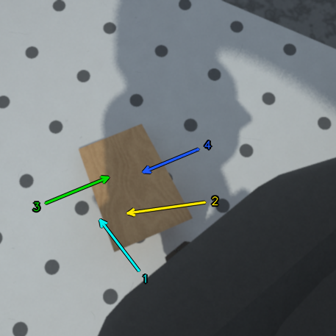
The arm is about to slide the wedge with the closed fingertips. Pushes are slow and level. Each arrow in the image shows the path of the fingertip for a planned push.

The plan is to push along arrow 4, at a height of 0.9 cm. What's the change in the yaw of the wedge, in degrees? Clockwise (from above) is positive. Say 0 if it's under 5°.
-20
